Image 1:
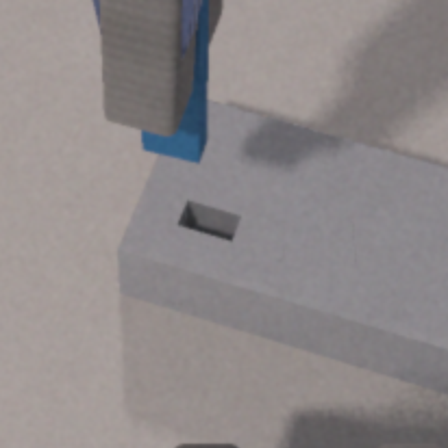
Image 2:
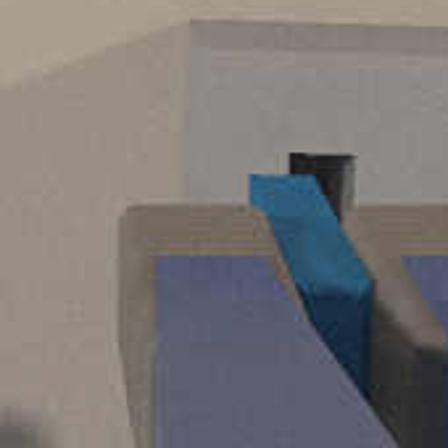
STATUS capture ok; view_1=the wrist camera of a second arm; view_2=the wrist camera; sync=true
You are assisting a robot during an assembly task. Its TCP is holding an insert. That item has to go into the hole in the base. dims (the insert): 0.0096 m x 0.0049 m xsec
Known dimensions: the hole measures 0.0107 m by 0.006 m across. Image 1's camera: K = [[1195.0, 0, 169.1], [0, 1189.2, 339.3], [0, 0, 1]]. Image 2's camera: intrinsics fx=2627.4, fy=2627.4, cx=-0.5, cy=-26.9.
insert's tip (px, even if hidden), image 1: (175, 147)
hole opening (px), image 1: (209, 220)
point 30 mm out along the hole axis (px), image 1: (217, 122)
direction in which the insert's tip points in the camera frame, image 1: [0.02, 0.45, 0.89]
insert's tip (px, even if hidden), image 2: (279, 234)
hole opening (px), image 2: (319, 213)
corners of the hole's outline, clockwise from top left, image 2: (288, 152), (355, 154), (350, 272), (283, 270)
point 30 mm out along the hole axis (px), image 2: (364, 301)
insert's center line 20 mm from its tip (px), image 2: (304, 292)
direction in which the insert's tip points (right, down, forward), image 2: [0.02, -0.10, 0.99]
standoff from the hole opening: 29.6 mm
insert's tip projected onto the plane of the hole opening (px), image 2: (245, 155)
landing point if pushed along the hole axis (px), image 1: (172, 242)
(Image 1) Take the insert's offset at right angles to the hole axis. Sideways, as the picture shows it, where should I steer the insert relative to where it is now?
Further right
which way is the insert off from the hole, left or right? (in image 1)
left
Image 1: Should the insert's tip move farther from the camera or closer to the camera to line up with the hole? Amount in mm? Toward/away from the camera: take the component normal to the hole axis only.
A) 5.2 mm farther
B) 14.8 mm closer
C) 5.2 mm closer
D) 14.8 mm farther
A
